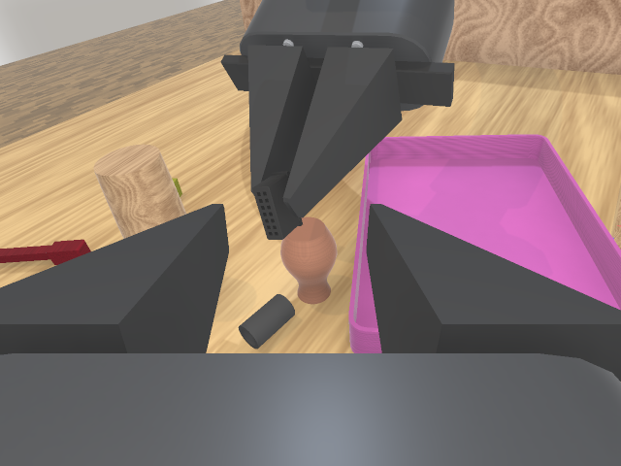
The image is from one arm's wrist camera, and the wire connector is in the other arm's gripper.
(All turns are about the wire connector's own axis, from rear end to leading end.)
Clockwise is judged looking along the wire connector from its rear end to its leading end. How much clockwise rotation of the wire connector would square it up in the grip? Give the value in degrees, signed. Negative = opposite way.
-14

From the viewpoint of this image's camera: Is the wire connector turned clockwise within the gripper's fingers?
no

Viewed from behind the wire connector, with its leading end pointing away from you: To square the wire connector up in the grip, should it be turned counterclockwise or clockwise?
counterclockwise
